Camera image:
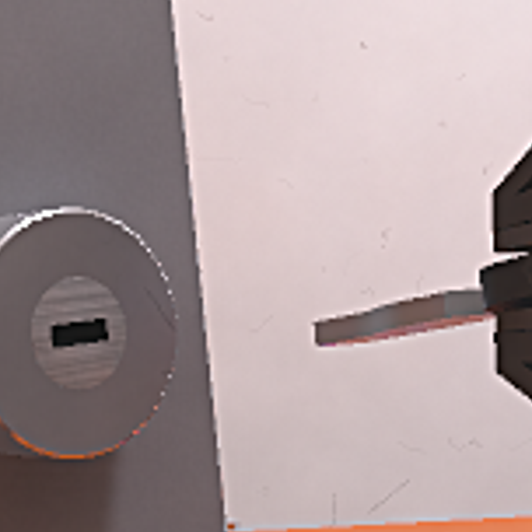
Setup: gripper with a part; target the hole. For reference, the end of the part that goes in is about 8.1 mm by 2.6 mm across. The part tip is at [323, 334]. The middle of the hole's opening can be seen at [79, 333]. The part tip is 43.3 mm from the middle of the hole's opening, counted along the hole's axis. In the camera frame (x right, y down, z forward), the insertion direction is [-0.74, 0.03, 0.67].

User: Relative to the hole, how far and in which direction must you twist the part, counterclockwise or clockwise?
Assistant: Twist it 7° counterclockwise.
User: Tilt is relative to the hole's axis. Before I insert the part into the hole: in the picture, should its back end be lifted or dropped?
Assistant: Dropped
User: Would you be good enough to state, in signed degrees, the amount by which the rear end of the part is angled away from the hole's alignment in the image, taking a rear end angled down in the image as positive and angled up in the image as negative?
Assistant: -7°
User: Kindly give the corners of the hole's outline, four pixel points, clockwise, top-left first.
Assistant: [49, 325], [106, 317], [108, 340], [52, 349]
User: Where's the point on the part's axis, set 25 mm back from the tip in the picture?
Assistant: [496, 300]
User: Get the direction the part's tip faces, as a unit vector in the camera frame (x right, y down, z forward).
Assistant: [-0.73, 0.15, 0.67]
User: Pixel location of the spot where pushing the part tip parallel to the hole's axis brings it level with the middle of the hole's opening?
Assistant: [86, 340]
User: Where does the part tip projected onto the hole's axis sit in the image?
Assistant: [316, 325]
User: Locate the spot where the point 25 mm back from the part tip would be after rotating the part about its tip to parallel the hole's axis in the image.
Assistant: [500, 329]
